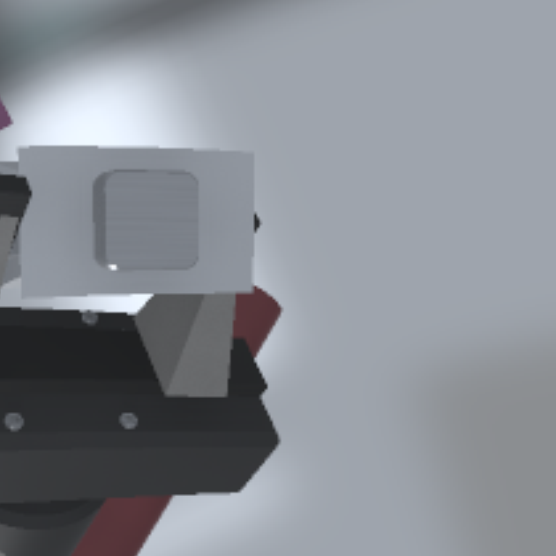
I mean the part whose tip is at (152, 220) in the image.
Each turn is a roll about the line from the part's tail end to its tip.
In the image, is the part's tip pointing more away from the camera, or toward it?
toward

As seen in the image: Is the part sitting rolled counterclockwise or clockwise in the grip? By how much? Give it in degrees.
counterclockwise, 6 degrees
